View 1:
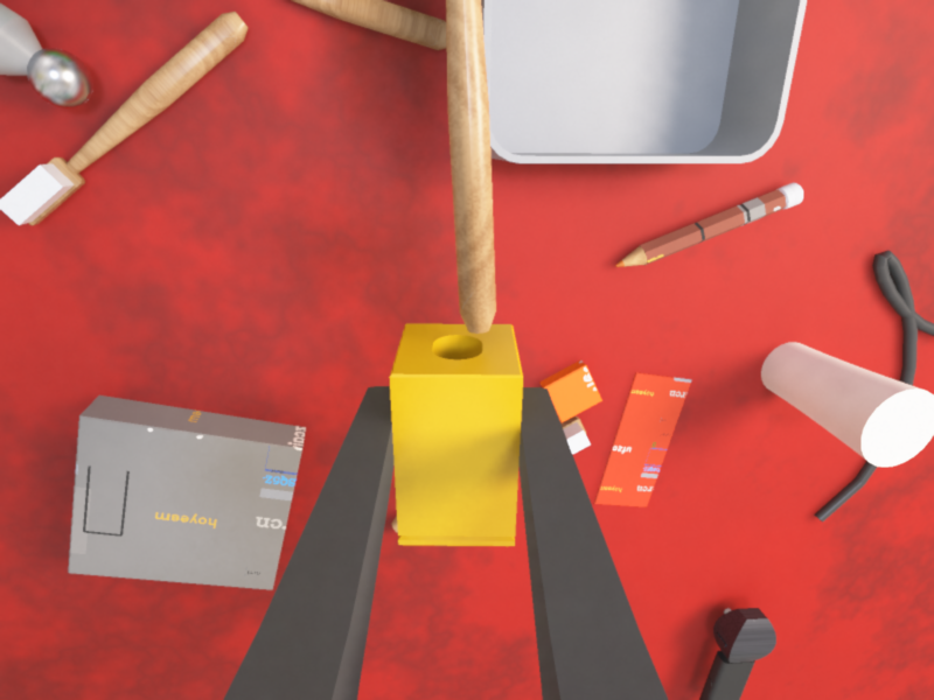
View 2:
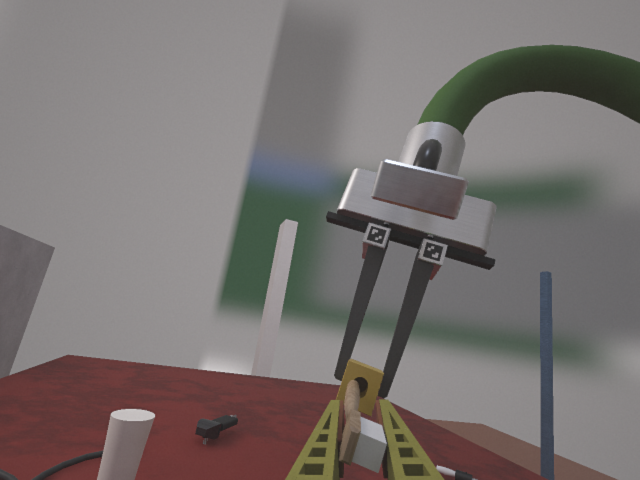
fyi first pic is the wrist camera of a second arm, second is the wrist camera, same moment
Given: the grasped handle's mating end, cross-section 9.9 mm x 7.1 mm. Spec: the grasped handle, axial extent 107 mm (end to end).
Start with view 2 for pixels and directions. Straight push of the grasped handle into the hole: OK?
Not yet. Tilt the grasped handle's back end 2° left and 4° up in the image, pivoting on its leading end. Move the grasped handle 4.3 mm right. Then guide it straight in.
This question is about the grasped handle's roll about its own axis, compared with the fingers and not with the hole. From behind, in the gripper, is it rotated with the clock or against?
with
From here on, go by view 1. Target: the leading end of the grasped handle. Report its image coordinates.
(478, 328)
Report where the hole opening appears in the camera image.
(457, 346)
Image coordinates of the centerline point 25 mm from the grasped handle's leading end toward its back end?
(472, 198)
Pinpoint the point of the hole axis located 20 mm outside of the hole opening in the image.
(457, 246)
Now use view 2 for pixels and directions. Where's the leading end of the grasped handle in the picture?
(352, 387)
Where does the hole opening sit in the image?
(359, 387)
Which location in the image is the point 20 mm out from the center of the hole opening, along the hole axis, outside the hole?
(358, 391)
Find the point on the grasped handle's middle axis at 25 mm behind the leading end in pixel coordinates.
(352, 395)
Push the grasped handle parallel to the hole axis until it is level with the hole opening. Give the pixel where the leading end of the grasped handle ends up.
(352, 386)
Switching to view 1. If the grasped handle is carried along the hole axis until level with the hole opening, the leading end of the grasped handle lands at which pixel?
(478, 344)
